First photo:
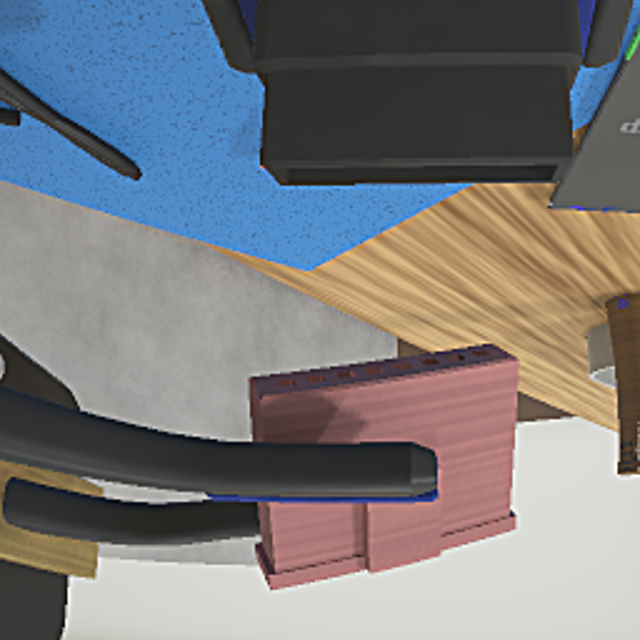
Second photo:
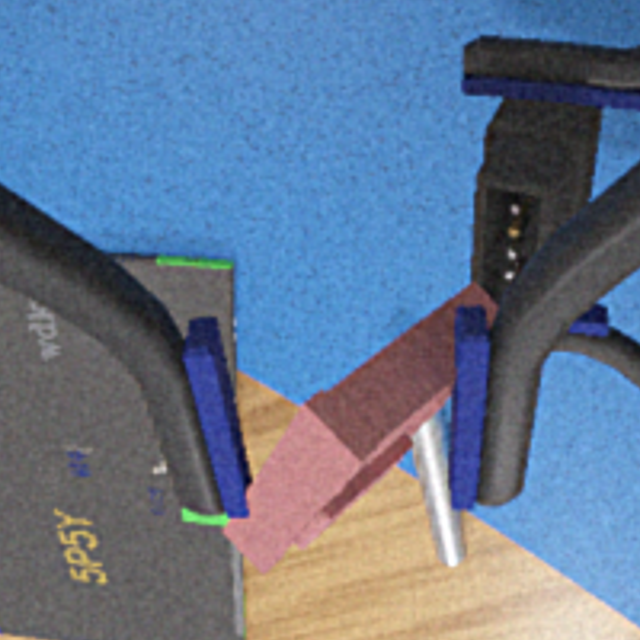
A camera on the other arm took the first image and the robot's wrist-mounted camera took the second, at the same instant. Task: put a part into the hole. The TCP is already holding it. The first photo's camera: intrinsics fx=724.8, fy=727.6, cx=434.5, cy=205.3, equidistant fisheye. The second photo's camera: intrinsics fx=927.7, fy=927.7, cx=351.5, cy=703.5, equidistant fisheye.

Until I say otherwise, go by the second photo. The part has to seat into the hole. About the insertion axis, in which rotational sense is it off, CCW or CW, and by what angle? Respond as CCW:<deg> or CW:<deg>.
CW:28

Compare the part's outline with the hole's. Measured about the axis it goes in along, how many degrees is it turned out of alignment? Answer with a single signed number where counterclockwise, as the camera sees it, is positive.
-28 degrees

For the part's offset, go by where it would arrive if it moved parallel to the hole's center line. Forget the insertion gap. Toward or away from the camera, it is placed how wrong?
Too much toward the camera

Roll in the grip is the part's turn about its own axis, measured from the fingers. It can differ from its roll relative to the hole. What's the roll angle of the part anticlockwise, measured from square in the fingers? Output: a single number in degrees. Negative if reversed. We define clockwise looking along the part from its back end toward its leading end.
-30

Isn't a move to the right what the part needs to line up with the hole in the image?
Yes

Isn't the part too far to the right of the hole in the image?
No
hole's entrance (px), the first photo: (417, 174)
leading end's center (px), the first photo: (388, 368)
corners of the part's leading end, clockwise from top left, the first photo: (247, 376), (492, 341), (519, 357), (261, 397)
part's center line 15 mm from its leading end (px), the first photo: (389, 498)
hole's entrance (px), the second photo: (505, 293)
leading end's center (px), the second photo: (433, 374)
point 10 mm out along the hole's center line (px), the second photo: (483, 348)
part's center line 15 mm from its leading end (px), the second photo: (329, 460)
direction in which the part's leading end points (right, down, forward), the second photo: [0.65, -0.68, 0.34]
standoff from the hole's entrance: 18.8 mm
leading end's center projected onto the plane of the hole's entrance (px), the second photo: (482, 267)
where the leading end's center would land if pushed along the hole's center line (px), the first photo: (389, 182)

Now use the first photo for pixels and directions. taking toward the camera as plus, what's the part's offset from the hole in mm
-3.0 mm

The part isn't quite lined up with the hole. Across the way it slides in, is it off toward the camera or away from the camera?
away

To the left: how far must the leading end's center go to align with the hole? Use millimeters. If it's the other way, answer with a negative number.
-2.8

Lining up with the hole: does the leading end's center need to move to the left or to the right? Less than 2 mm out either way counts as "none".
right
